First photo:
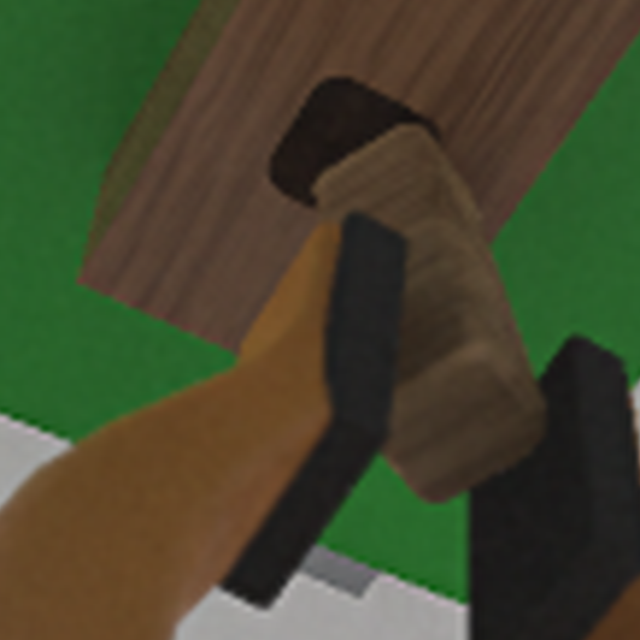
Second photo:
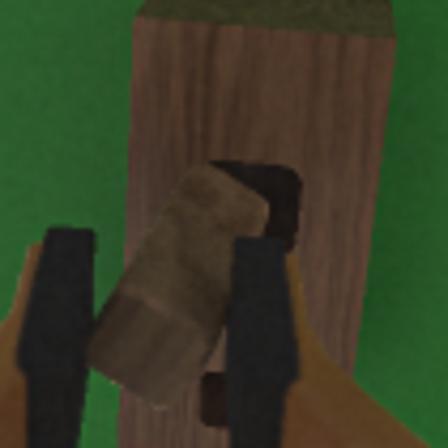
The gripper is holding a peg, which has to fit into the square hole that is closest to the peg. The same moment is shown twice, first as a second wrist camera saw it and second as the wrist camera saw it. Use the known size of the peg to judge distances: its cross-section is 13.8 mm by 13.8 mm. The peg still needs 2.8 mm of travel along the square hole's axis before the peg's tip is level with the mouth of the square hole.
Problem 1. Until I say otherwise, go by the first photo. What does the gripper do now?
Swing the peg's tail end 6° left and 2° to the near side, pivoting on its tip. Roll it 27° counterclockwise, as seen from its tail end. Move the peg 4 mm left and 3 mm to the near side. Then push it straight in.
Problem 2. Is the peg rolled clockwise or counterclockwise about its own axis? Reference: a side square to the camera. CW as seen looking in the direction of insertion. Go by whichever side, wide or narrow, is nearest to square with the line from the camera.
Counterclockwise
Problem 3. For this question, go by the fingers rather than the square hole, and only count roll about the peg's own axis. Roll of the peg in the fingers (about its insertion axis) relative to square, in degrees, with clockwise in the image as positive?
27°
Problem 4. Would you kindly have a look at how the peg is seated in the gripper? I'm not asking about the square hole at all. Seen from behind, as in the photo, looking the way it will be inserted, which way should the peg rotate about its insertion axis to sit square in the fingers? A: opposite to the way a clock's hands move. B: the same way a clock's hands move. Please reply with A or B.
A
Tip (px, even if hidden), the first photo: (393, 190)
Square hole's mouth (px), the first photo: (355, 156)
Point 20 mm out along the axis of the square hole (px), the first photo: (358, 252)
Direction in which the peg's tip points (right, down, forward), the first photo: [-0.18, -0.51, 0.84]
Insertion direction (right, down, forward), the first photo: [-0.08, -0.49, 0.87]
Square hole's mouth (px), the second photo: (247, 209)
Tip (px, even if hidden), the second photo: (214, 212)
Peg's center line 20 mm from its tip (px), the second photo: (183, 272)
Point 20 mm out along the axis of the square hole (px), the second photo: (236, 268)
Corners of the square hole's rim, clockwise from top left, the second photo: (199, 157), (304, 167), (294, 260), (193, 250)
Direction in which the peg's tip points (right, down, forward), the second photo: [0.22, -0.39, 0.89]
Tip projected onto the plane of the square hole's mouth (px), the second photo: (216, 204)
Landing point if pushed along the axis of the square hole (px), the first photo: (392, 178)
